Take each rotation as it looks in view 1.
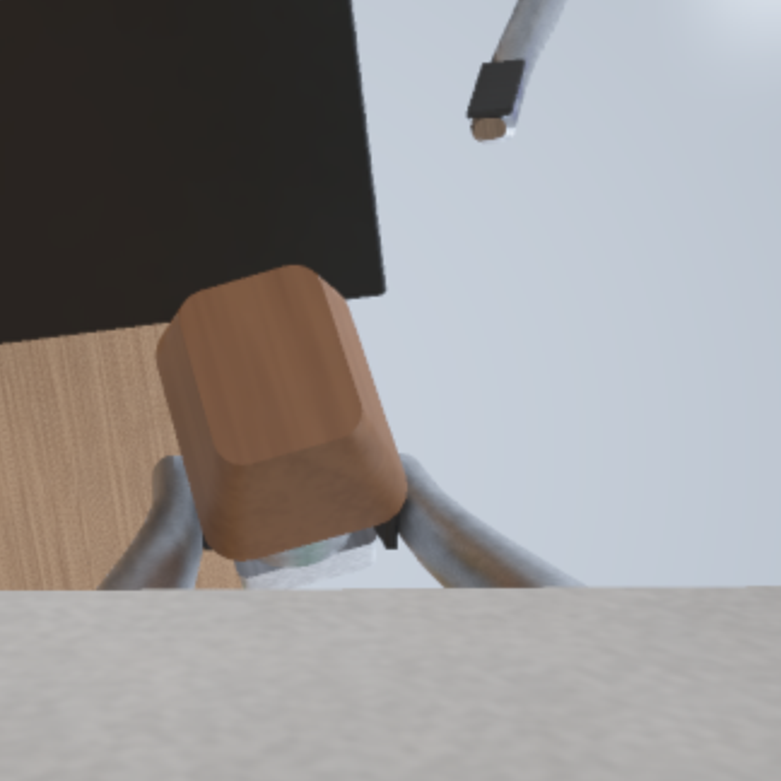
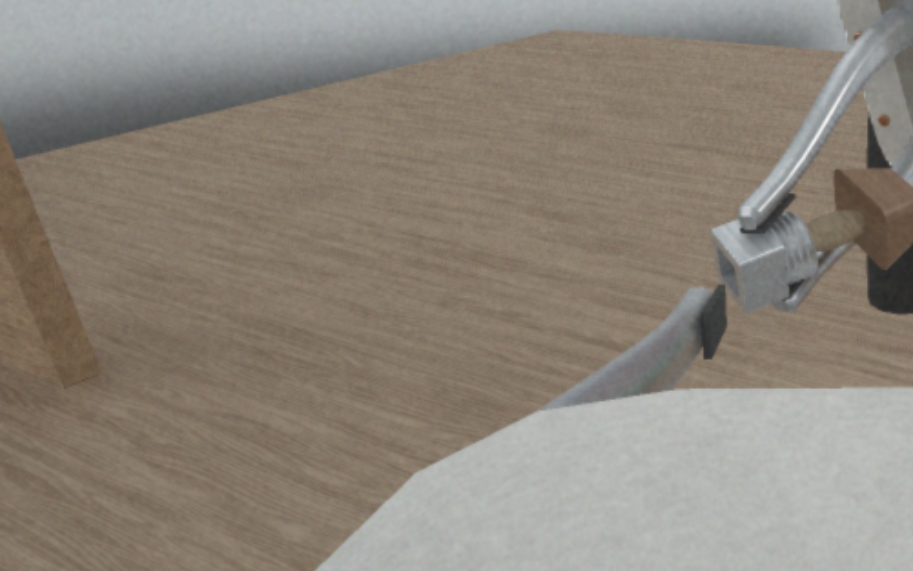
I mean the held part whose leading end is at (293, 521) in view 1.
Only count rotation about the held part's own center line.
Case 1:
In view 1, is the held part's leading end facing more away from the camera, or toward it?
away
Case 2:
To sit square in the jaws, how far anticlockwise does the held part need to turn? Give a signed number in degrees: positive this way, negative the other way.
-14
